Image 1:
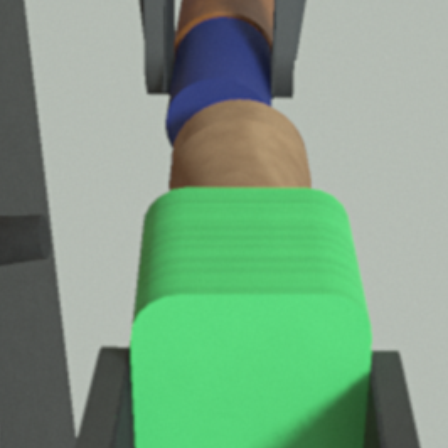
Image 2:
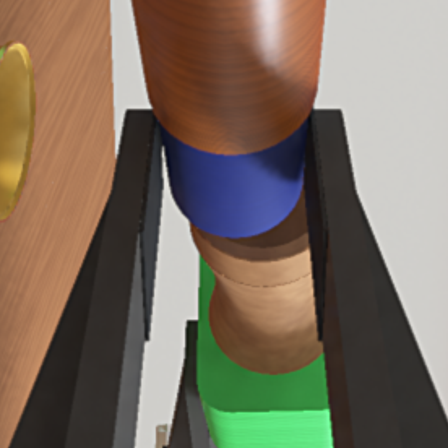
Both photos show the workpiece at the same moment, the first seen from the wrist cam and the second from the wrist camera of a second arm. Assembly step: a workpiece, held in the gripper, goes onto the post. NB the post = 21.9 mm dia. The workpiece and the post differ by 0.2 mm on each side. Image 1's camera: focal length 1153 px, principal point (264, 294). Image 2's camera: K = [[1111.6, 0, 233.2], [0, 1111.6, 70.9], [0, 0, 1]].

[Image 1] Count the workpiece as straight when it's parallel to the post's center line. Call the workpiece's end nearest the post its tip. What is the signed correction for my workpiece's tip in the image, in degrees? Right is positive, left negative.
2°

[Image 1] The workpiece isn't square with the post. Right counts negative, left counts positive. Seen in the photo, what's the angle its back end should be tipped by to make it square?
2°

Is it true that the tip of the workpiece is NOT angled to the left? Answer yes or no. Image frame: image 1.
no

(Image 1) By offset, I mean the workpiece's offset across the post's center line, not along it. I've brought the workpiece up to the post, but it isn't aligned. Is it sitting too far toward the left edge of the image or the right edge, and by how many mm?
The right edge, 4.7 mm

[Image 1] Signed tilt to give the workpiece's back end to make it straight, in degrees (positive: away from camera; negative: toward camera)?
+4°

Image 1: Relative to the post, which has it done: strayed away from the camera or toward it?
away

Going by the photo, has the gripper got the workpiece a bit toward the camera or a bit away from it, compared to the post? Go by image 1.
A bit away from the camera, 1.9 mm.

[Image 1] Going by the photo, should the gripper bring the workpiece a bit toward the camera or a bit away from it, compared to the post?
A bit toward the camera, 1.9 mm.
